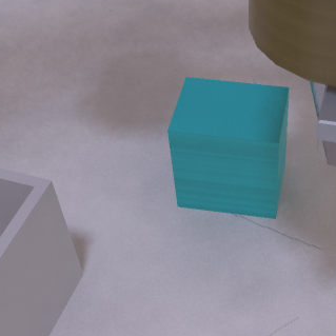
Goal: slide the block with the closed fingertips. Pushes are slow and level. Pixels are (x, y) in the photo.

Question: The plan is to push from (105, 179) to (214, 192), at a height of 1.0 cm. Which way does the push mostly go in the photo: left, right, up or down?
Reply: right

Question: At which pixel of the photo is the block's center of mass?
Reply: (231, 149)

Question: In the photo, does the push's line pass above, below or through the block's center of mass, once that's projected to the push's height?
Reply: Below it

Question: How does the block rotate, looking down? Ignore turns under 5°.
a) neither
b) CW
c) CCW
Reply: c
